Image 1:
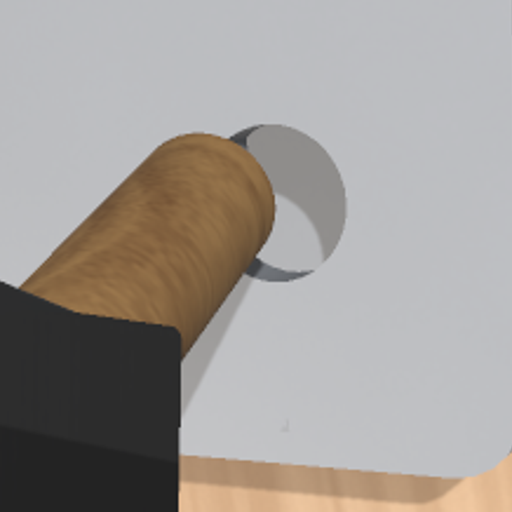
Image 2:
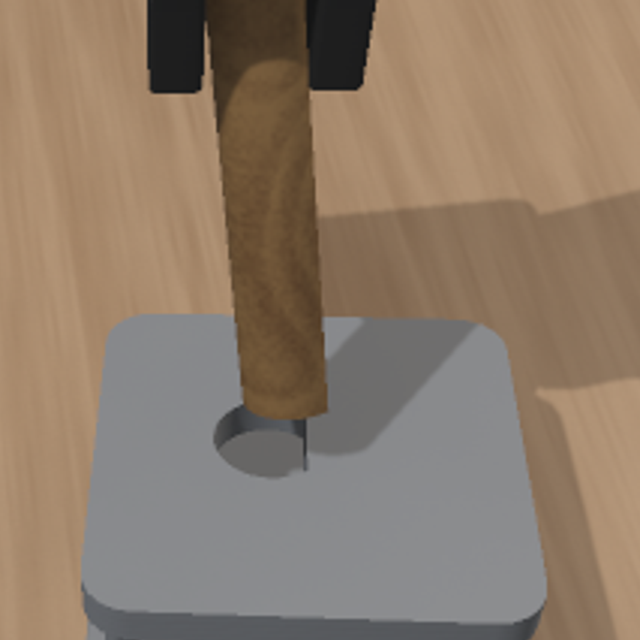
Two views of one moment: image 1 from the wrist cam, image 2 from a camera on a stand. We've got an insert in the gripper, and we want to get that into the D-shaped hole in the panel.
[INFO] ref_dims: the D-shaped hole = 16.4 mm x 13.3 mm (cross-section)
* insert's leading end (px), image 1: x=204, y=202
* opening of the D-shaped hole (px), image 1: x=271, y=204
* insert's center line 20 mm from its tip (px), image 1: x=134, y=286
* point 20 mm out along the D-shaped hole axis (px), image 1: x=181, y=236
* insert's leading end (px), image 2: x=294, y=394
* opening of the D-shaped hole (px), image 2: x=270, y=438
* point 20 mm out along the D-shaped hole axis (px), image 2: x=278, y=326
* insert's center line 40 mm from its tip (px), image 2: x=273, y=101
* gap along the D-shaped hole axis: 9.6 mm
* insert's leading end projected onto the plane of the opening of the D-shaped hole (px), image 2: x=290, y=446
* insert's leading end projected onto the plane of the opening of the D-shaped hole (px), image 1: x=246, y=189
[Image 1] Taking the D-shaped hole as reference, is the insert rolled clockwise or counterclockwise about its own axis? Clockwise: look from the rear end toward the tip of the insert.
counterclockwise
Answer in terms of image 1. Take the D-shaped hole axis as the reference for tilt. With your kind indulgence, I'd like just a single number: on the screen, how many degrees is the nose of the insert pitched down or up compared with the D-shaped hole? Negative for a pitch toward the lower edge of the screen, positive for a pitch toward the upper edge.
+15°
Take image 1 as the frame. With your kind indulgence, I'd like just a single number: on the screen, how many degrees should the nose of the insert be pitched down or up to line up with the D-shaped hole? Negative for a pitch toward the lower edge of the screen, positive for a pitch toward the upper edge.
-15°
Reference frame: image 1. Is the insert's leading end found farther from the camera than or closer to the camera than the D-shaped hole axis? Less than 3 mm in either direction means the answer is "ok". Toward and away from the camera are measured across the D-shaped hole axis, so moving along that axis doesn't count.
ok
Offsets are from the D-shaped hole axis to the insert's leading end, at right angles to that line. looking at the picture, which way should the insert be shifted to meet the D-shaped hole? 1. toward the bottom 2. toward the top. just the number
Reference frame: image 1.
1
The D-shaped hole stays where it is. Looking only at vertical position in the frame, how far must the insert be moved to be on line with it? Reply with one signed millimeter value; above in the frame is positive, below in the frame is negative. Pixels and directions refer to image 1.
-2.3 mm
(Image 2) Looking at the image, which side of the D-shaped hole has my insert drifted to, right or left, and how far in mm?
Right, 2.8 mm
